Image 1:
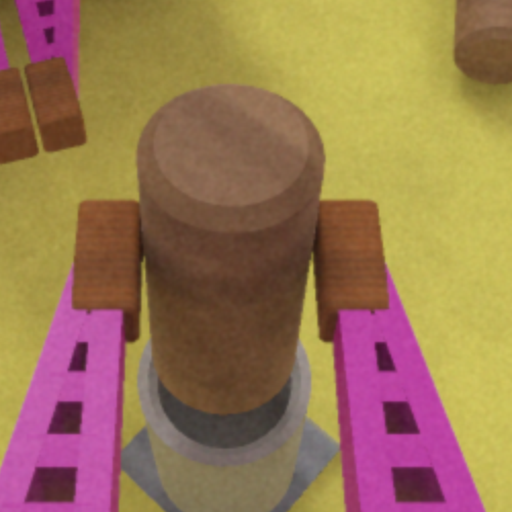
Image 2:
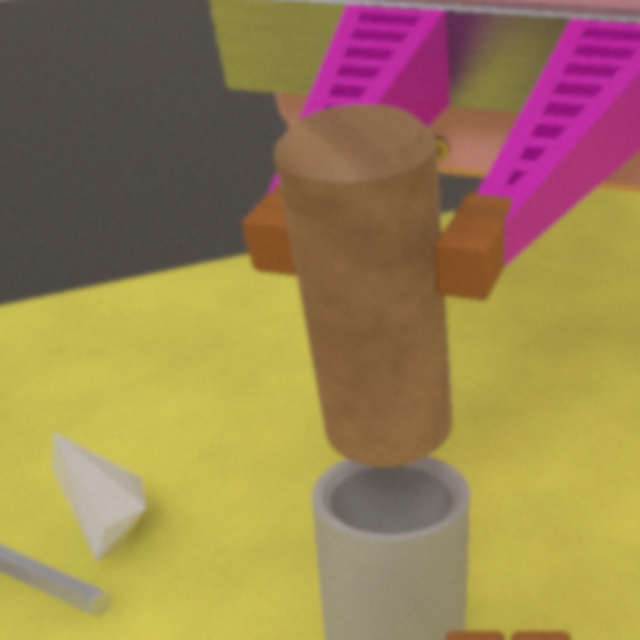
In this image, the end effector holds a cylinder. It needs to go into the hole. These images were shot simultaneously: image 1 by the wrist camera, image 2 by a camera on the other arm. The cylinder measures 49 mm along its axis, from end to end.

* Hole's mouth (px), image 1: (224, 377)
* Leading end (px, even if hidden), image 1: (223, 352)
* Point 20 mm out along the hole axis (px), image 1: (223, 332)
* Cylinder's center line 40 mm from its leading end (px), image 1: (229, 192)
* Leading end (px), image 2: (390, 434)
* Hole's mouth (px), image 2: (391, 492)
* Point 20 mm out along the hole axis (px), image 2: (388, 389)
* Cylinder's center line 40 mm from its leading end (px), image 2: (361, 199)
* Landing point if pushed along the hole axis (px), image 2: (391, 492)
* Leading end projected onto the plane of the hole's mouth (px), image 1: (223, 378)
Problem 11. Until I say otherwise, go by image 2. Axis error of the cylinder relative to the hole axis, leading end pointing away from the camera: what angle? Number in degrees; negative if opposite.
7
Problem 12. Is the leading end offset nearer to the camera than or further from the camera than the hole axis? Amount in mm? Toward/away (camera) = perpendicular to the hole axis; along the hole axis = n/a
0 mm
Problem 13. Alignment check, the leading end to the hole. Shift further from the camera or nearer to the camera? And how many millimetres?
0 mm
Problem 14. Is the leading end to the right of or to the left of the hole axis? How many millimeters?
0 mm
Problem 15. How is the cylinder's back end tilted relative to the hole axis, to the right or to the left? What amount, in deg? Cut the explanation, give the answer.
Left, 4 degrees
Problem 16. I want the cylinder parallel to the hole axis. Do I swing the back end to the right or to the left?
Right
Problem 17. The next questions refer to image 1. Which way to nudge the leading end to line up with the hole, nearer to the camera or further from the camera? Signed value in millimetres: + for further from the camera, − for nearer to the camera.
0
